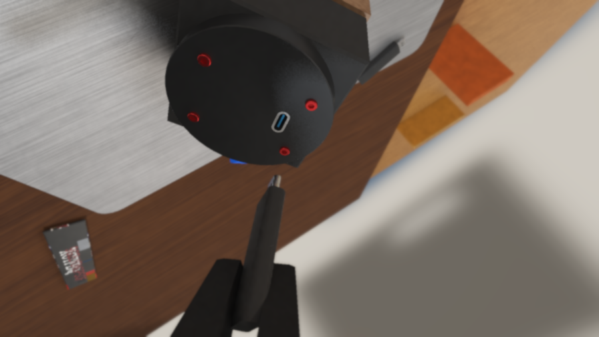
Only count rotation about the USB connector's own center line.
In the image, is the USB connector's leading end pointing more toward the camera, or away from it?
away

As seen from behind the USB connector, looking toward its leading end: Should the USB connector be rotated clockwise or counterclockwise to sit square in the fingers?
counterclockwise

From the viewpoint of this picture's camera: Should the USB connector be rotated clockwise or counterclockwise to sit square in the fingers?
counterclockwise

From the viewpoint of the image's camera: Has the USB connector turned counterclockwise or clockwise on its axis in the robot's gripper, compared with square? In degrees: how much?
clockwise, 24°

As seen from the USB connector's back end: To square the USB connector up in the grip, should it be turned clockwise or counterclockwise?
counterclockwise
